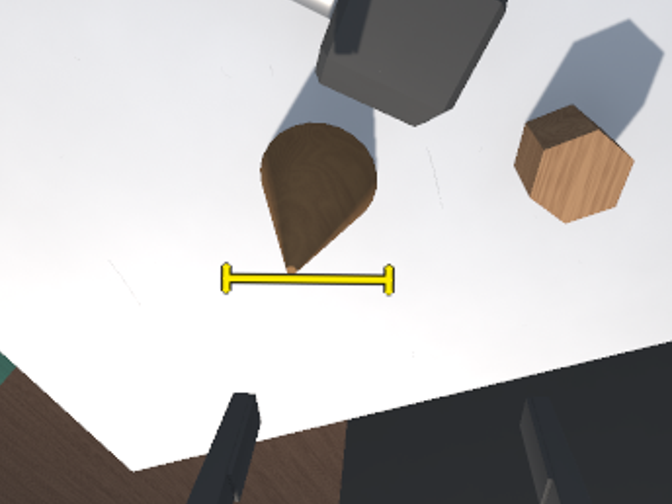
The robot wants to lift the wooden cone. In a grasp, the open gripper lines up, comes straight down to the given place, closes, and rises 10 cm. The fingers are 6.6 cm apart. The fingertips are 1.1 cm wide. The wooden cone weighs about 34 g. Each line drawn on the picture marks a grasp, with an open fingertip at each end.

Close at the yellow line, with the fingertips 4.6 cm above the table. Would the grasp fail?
Yes
